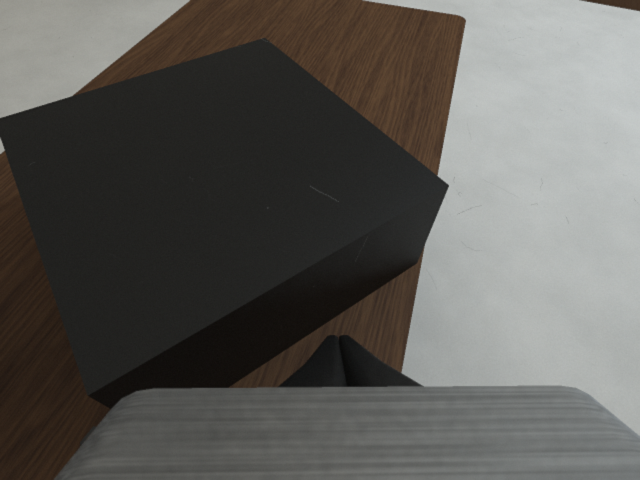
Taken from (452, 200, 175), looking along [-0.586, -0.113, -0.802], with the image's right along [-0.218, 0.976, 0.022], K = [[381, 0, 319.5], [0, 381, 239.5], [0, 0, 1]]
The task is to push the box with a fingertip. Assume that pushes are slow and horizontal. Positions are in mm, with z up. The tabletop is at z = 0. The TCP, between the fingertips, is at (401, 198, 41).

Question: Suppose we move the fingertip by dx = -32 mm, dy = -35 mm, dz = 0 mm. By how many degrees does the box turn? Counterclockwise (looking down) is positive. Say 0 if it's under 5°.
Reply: 0

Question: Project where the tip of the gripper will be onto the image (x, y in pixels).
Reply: (270, 258)

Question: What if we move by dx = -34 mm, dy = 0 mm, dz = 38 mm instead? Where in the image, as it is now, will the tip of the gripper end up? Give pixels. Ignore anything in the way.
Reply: (364, 211)

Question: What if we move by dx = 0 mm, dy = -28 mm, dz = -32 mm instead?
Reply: (270, 363)

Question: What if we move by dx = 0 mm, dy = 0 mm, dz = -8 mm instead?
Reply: (336, 357)
